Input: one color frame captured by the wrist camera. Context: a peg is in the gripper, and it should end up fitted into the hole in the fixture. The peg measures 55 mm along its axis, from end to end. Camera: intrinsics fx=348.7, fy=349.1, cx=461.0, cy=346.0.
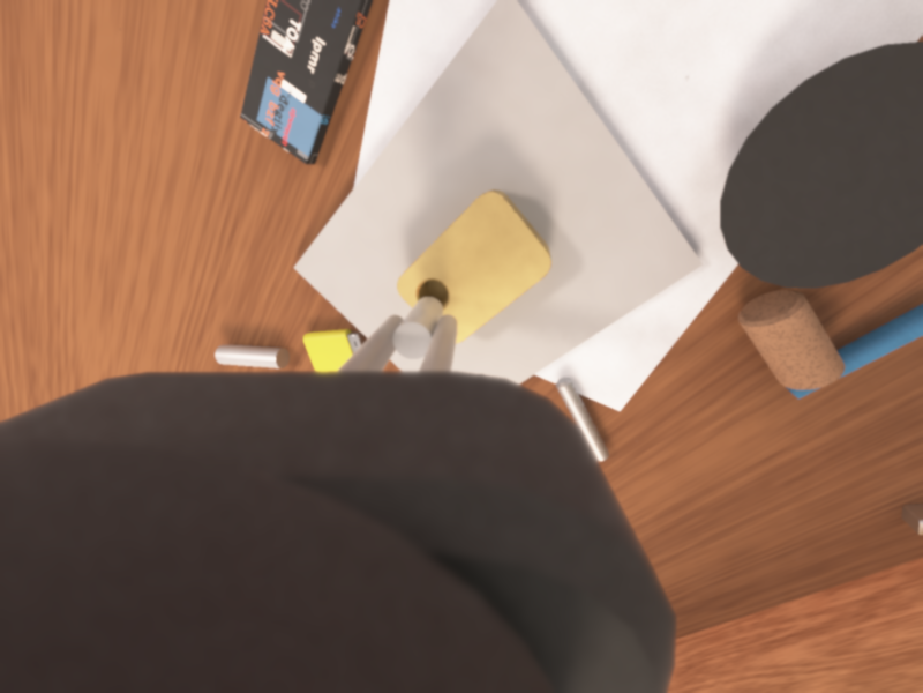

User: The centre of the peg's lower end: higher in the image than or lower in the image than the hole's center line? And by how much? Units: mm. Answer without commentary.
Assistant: Lower, 5 mm
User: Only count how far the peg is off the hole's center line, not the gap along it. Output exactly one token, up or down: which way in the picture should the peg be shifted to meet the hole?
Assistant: up
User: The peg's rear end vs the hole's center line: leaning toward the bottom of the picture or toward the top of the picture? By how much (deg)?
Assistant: Up, 8°
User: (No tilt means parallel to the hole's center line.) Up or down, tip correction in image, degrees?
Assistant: Up 8°
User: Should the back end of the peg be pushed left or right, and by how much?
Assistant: Left, 8°
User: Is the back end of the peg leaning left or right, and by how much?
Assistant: Right, 8°
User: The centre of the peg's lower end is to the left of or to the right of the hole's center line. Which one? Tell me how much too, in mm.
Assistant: Right, 1 mm
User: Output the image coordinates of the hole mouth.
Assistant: [432, 295]
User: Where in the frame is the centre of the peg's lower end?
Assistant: [428, 310]
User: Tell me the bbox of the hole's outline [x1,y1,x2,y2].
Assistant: [418, 280, 447, 310]
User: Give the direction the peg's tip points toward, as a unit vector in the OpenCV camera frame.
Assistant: [0.04, -0.32, 0.95]
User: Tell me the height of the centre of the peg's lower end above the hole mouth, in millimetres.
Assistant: 13 mm
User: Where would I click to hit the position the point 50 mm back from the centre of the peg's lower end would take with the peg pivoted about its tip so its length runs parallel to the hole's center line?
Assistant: [398, 352]
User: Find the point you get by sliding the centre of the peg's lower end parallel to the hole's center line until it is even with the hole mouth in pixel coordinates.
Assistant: [434, 303]
